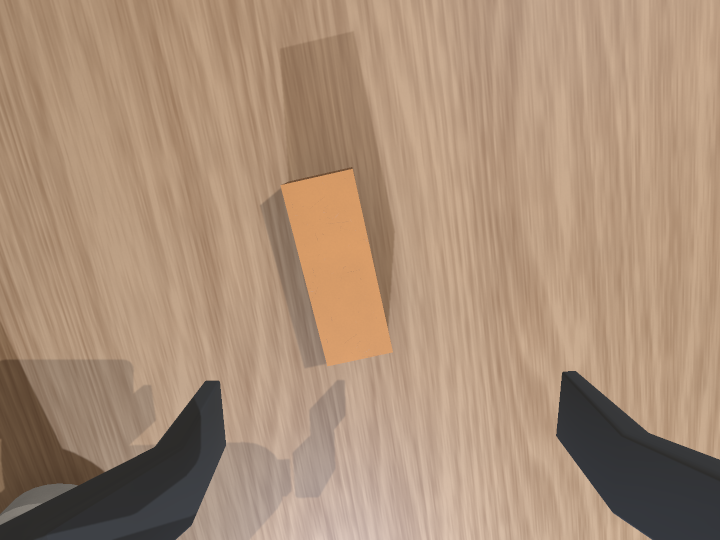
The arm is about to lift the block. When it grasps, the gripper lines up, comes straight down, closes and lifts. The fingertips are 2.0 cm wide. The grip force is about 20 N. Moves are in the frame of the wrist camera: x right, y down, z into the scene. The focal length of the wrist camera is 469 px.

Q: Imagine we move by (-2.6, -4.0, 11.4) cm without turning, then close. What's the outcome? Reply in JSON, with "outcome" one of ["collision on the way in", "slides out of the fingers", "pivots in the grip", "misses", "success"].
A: {"outcome": "success"}

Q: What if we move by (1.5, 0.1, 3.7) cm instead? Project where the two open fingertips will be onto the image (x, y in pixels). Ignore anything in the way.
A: (298, 385) and (558, 379)

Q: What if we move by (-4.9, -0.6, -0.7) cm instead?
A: (23, 399) and (381, 389)

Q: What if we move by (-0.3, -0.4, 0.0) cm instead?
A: (211, 399) and (547, 390)

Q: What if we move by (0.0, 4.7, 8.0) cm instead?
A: (275, 465) and (482, 459)

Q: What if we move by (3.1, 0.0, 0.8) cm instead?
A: (337, 406) and (653, 397)

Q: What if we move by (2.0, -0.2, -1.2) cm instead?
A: (290, 422) and (659, 412)
